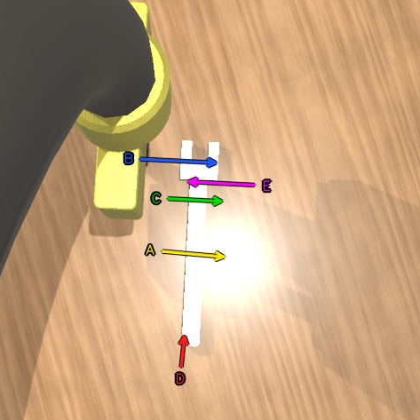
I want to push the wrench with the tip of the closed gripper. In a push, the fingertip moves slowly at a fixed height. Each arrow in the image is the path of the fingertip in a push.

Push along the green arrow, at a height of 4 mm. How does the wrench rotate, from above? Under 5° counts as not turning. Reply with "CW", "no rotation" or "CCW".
CW

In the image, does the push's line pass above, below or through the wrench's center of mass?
Above it

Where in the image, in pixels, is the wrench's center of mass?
(196, 233)

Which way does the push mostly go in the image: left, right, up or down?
right
